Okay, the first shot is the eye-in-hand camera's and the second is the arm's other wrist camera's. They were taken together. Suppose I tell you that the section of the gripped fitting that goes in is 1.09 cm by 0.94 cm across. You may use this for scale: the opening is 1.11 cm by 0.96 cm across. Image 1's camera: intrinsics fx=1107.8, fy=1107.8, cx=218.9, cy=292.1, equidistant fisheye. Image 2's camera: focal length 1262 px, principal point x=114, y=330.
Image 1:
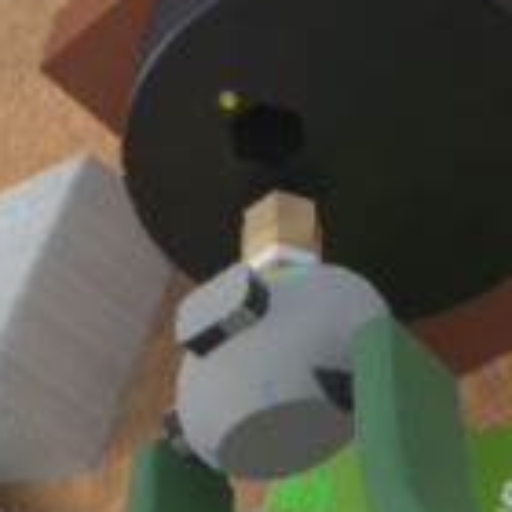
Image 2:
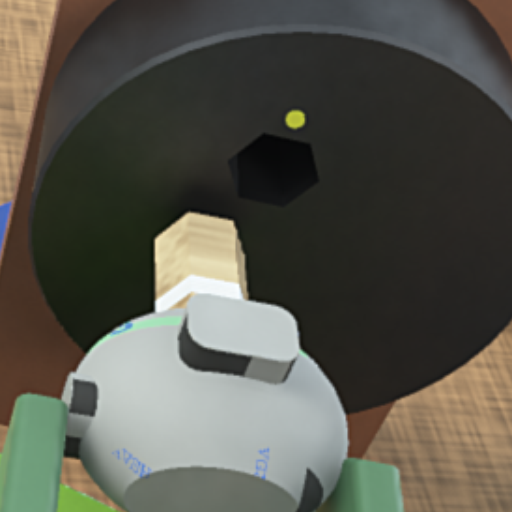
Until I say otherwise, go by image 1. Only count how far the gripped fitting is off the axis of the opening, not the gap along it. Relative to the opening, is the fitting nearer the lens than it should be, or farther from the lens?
Farther
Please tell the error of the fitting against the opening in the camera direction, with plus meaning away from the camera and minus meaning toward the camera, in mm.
+11 mm
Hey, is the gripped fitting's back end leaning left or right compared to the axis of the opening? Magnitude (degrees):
Right, 1°
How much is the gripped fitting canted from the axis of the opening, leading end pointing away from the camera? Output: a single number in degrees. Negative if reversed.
2
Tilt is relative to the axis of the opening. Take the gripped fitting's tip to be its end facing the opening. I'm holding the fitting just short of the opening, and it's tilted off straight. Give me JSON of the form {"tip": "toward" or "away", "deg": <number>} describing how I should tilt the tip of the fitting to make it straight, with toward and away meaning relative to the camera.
{"tip": "toward", "deg": 2}
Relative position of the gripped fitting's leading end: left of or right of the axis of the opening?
Right
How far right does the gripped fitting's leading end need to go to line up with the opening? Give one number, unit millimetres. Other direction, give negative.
-2
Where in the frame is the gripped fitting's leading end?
x=282, y=220
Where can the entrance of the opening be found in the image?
x=267, y=135
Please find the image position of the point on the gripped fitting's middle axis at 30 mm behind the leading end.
x=283, y=383
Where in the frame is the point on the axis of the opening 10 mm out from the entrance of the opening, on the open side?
x=265, y=183
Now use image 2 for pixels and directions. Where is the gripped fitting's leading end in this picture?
x=199, y=245
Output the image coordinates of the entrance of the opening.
x=273, y=171
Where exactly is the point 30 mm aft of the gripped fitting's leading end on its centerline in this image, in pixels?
x=208, y=437
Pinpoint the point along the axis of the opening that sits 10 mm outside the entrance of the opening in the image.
x=276, y=226
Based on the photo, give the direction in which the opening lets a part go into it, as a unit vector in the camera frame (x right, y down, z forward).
[0.06, -0.70, 0.71]
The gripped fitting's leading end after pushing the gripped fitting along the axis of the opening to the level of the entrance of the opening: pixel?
x=200, y=225
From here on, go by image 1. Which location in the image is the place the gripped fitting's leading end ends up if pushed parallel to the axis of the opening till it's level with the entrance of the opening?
x=282, y=202
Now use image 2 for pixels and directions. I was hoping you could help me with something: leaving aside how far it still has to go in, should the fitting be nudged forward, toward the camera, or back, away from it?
forward
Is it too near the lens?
No
